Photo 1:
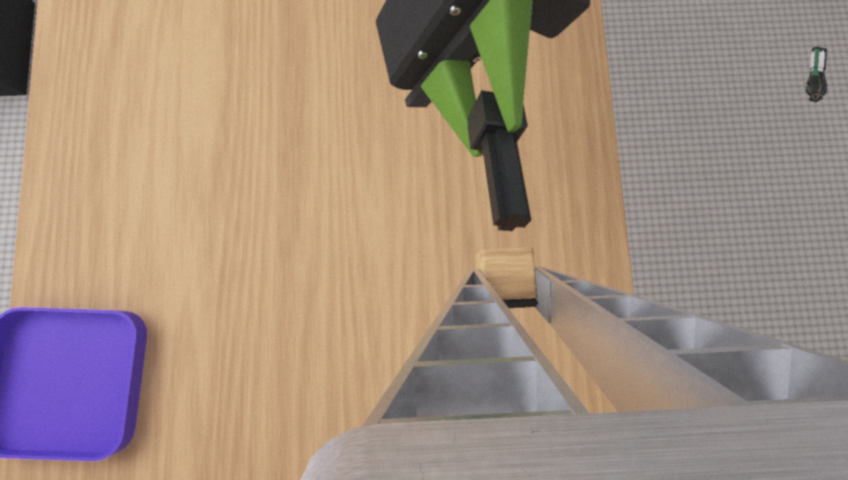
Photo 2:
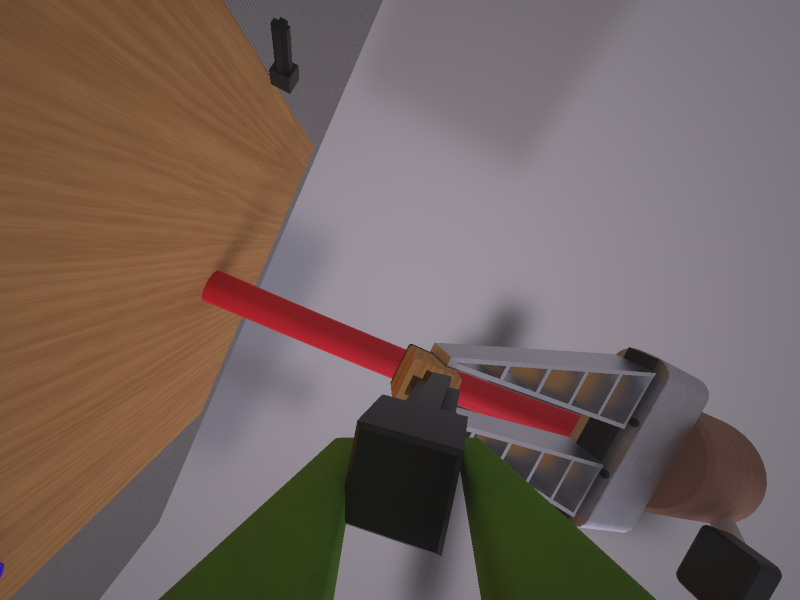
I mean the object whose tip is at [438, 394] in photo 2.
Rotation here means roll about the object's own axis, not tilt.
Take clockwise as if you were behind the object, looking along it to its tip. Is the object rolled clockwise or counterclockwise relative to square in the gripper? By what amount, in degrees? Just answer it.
clockwise, 11.3°
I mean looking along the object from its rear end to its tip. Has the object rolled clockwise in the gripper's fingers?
yes
